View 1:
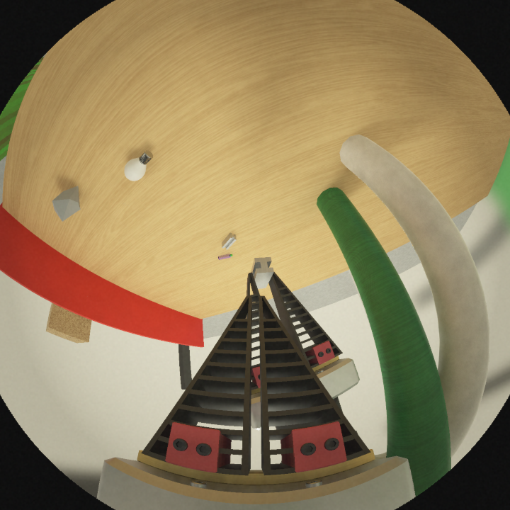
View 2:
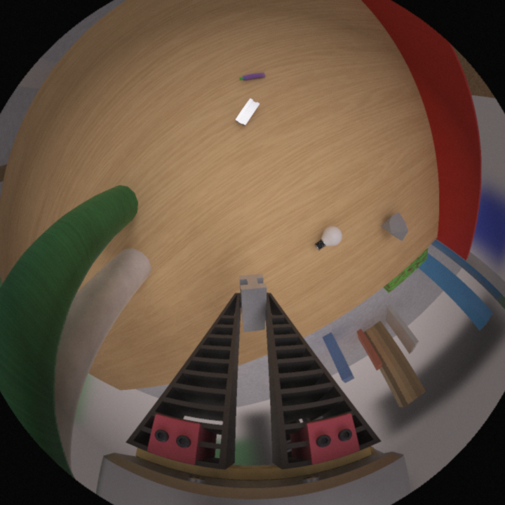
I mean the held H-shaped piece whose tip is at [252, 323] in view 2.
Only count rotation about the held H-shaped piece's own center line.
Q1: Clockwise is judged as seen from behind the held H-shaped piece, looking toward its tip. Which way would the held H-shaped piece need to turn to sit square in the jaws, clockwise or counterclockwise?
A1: clockwise
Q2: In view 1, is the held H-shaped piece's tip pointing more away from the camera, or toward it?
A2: toward
